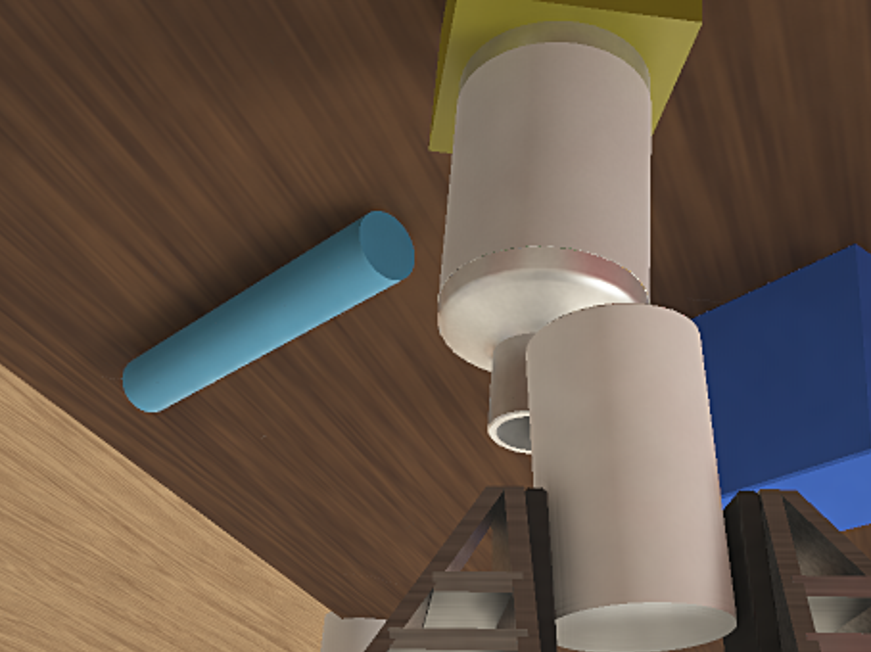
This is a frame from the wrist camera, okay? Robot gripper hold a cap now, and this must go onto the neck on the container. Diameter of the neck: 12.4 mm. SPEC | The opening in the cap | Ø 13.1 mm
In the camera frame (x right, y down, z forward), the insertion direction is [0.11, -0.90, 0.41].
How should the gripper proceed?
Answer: Swing the cap's back end 6 degrees left, pivoting on its leading end. Move the cap 8.2 mm left and 31.5 mm away from the camera. Then slide it straight on.
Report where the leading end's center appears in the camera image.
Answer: [611, 345]
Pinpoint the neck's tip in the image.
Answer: [535, 434]
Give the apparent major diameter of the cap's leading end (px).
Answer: 174 px
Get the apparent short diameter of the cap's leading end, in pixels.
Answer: 81 px
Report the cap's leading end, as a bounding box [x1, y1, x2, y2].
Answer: [525, 301, 699, 384]
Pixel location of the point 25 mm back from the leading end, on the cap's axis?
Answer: [633, 578]
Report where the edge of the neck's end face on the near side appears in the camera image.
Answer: [535, 412]
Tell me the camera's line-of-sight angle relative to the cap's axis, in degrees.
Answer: 61 degrees
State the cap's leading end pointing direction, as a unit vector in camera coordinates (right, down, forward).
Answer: [0.01, -0.92, 0.40]
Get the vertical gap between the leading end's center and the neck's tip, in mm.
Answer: 5.2 mm
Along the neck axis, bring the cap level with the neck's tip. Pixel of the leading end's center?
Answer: [612, 302]
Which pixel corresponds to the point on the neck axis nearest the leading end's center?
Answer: [533, 470]
